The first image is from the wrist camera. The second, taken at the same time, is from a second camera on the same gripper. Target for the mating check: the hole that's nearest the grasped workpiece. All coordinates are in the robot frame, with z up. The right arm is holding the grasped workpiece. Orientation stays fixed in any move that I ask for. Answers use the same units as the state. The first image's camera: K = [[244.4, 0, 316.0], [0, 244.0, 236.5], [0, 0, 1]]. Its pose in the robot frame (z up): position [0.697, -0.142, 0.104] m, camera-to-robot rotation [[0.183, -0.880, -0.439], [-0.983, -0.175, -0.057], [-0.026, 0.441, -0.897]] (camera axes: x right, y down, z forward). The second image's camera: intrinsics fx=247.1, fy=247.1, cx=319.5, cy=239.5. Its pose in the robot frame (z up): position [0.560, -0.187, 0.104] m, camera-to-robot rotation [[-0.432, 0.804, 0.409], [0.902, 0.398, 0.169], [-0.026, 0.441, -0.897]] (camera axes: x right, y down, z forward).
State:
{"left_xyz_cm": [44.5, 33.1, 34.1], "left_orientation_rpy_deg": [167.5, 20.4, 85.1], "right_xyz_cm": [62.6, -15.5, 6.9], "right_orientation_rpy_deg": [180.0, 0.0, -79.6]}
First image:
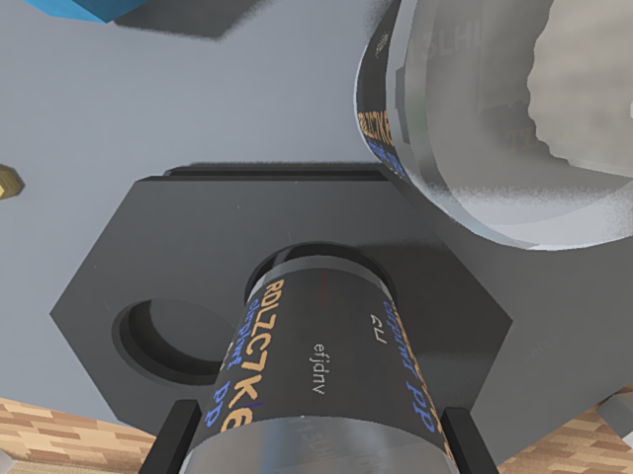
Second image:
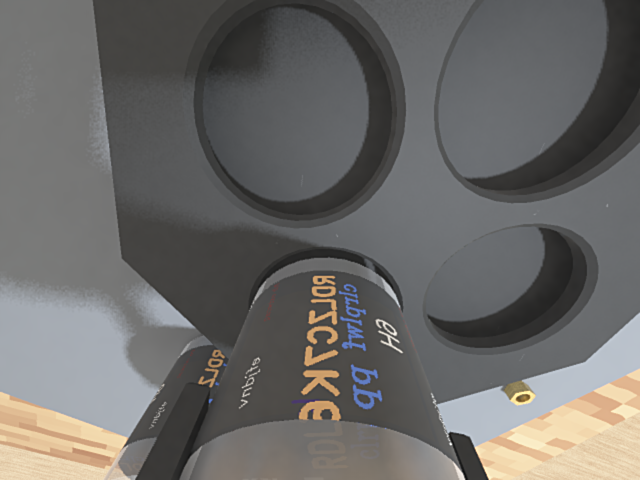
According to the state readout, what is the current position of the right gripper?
[62.6, -15.5, 6.9]

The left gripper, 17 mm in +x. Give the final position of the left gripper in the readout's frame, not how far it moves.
[46.2, 33.1, 34.1]
